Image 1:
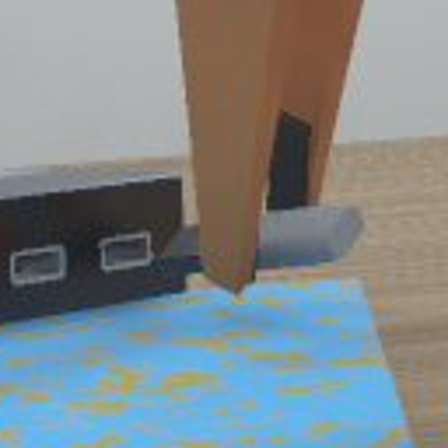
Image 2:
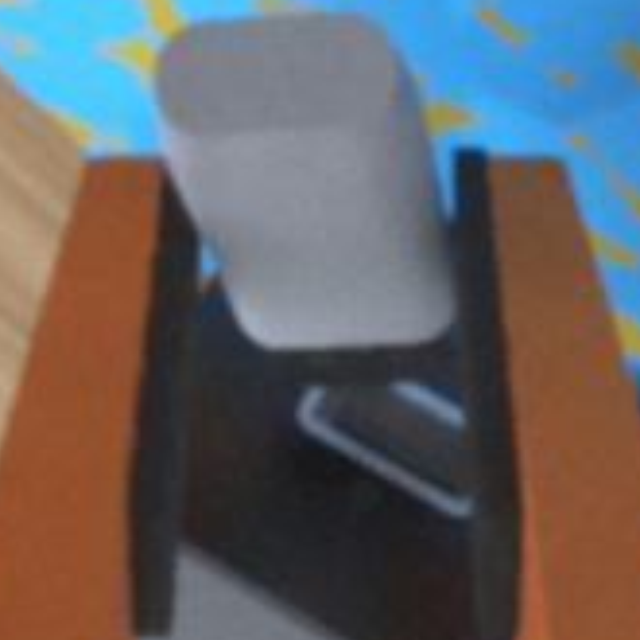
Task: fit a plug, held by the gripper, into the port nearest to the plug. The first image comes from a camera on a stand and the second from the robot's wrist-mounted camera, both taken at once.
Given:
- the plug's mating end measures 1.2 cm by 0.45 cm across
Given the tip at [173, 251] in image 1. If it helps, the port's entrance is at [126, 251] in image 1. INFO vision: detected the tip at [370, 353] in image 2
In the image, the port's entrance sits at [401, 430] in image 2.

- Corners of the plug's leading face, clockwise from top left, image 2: [282, 324], [458, 316], [461, 383], [282, 391]
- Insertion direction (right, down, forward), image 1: [-0.76, 0.09, 0.64]
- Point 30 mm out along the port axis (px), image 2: [426, 269]
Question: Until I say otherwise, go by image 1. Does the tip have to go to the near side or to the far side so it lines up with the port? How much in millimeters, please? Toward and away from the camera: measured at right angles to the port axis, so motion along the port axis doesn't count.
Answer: Near side, 3.0 mm
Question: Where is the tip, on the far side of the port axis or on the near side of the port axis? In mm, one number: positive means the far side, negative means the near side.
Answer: 3.0
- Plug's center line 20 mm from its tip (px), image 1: [249, 242]
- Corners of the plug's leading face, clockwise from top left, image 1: [183, 225], [192, 243], [163, 277], [154, 259]
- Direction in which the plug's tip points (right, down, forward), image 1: [-0.83, 0.17, 0.53]
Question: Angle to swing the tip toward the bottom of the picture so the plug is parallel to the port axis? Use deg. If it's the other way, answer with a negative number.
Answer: -6
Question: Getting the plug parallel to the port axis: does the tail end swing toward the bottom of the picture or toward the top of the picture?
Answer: Down
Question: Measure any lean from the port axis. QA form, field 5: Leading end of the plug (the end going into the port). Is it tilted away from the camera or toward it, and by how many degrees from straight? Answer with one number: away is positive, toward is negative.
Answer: -6°
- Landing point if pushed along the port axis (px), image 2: [364, 408]
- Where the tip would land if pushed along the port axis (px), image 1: [136, 250]
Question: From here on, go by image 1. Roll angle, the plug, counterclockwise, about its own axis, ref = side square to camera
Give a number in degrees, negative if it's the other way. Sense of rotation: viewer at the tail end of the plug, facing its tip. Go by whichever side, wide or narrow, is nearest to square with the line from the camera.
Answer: 32
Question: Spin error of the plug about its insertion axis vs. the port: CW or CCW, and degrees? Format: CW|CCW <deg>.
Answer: CCW 29
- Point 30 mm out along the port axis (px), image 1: [228, 254]
